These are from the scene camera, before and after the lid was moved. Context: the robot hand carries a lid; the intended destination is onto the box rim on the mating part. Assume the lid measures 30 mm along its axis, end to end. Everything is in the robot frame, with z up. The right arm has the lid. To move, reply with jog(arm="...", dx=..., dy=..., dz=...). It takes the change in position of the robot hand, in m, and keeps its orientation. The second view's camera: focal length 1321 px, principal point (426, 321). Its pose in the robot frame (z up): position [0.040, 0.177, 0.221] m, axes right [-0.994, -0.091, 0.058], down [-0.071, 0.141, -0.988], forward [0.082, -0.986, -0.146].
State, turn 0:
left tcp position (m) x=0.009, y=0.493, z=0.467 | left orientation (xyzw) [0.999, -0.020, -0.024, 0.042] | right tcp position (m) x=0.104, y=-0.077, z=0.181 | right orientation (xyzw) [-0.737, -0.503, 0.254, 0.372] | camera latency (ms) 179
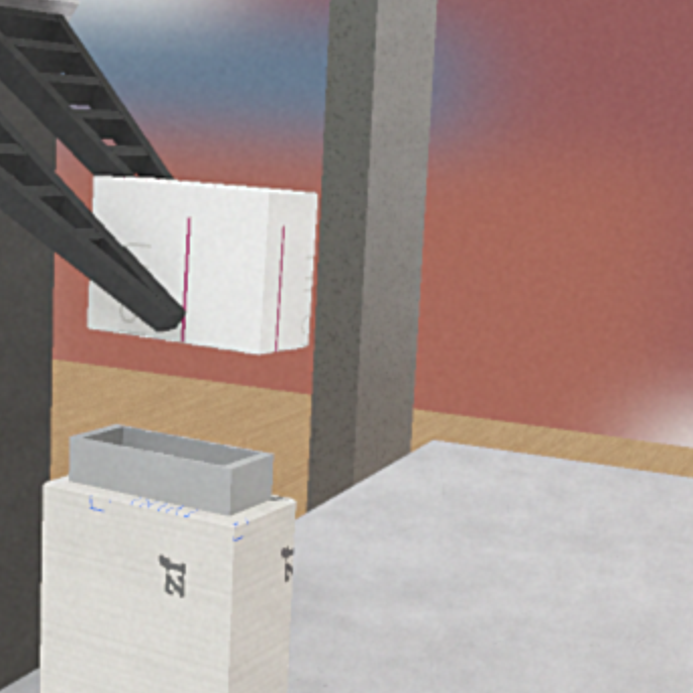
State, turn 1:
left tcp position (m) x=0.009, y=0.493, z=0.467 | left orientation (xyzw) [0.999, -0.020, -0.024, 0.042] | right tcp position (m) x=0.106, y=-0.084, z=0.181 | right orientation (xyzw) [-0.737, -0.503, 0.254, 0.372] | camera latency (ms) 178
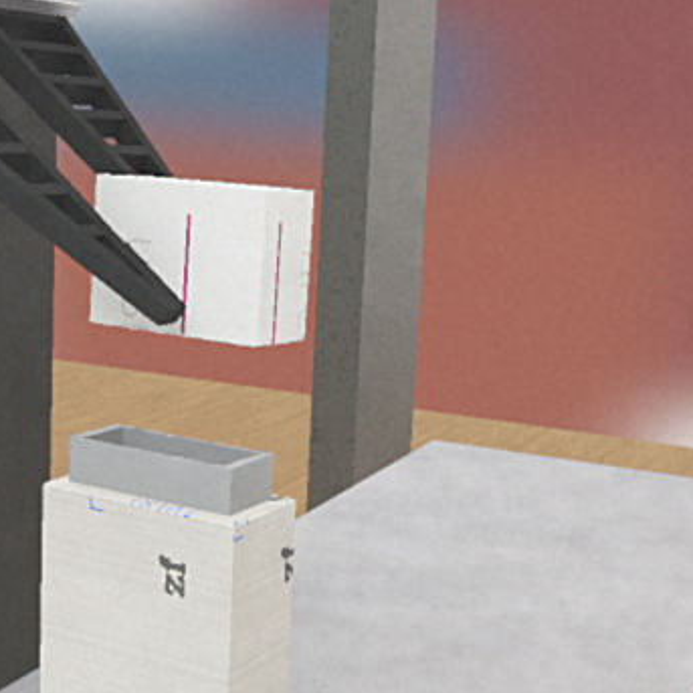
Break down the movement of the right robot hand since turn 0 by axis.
x=0.002, y=-0.007, z=0.000
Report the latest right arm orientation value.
[-0.737, -0.503, 0.254, 0.372]
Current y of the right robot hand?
-0.084 m
